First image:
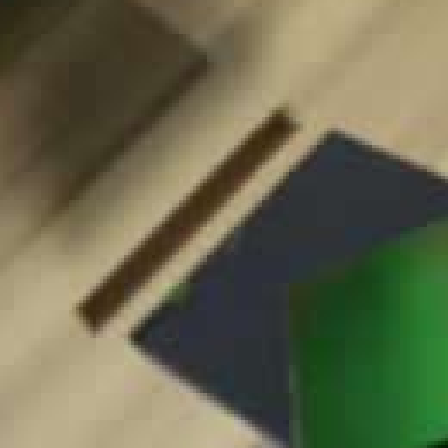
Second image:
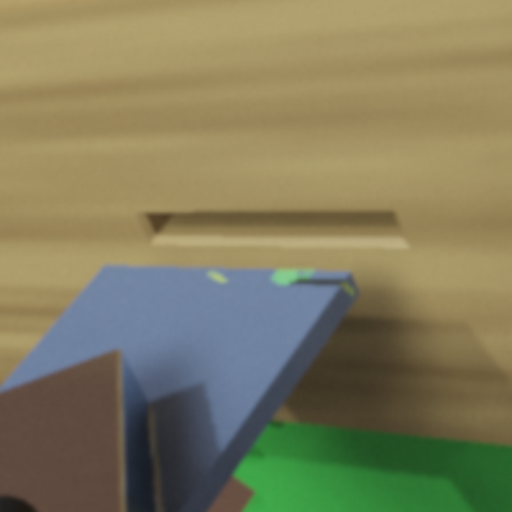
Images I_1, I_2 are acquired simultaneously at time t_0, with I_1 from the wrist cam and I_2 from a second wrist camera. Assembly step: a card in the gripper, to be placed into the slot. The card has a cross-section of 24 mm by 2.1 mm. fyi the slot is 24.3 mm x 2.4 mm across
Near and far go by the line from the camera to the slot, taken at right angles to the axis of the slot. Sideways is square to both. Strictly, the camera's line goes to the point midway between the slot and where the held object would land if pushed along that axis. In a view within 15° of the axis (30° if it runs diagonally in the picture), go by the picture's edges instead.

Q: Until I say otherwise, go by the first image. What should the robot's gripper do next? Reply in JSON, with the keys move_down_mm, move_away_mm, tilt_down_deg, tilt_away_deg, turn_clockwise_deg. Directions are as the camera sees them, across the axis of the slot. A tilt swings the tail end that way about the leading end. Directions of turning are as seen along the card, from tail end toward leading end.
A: {"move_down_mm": 0.1, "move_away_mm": 0.0, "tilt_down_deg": 0, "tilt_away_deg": 0, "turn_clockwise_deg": 0}
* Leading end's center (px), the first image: x=235, y=237
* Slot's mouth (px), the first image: x=190, y=215
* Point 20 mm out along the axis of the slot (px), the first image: x=341, y=296
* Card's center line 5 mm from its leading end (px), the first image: x=272, y=257
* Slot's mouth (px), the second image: x=263, y=228
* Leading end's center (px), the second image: x=225, y=276
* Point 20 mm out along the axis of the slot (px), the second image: x=136, y=392
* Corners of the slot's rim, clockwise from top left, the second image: x=142, y=217, x=390, y=216, x=400, y=242, x=152, y=239
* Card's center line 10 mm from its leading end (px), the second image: x=160, y=359
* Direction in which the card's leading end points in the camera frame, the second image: [0.55, -0.65, 0.53]
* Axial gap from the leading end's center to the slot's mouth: 6.2 mm
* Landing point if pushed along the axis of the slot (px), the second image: x=262, y=229
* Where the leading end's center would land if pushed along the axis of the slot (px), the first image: x=191, y=214
